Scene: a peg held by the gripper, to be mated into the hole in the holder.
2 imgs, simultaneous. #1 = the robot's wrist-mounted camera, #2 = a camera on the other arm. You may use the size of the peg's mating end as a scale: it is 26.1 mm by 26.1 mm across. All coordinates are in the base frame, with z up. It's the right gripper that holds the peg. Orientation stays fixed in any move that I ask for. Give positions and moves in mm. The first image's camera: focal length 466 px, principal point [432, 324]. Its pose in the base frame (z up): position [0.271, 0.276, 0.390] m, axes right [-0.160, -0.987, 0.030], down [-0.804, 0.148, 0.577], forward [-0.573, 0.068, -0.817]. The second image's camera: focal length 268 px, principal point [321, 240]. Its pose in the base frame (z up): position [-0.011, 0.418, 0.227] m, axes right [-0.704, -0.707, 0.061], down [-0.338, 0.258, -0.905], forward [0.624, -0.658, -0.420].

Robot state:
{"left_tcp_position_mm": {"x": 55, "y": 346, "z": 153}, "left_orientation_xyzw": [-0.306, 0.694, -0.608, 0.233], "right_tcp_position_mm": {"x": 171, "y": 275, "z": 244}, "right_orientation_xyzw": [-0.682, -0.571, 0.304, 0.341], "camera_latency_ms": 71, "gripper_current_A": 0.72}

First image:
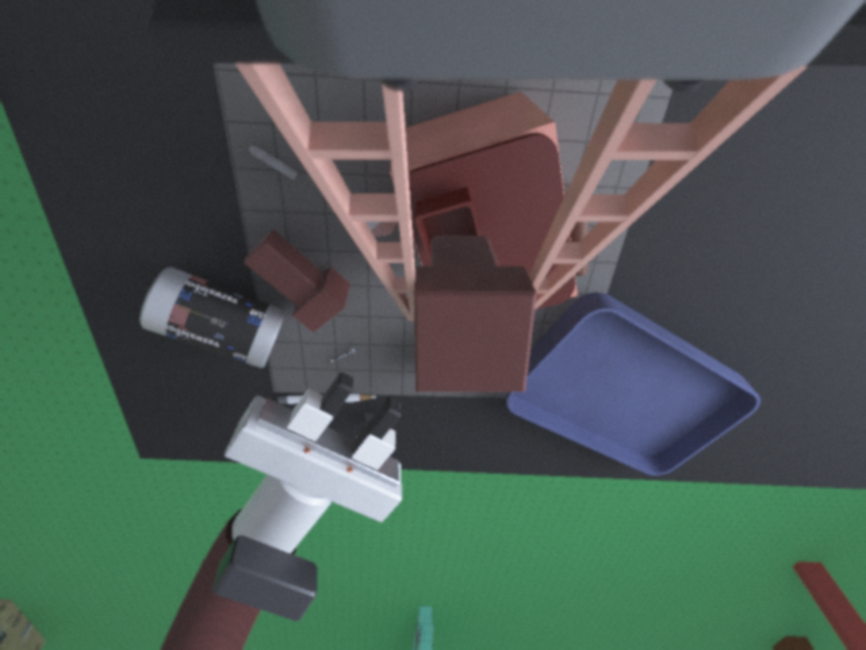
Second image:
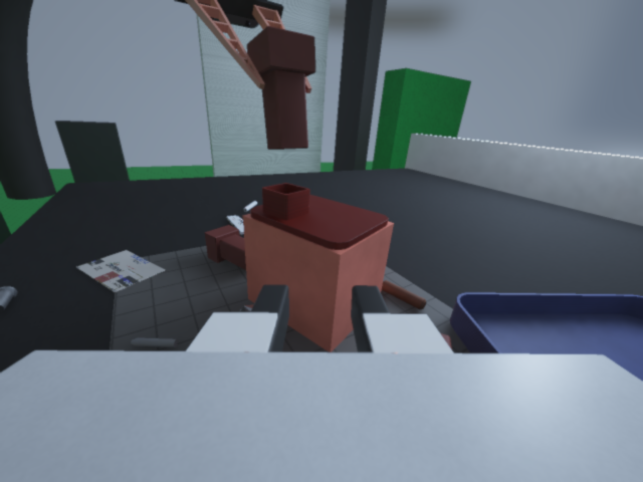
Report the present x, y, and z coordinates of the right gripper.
{"x": 171, "y": 275, "z": 244}
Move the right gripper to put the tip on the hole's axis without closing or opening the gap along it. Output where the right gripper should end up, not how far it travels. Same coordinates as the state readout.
{"x": 170, "y": 277, "z": 244}
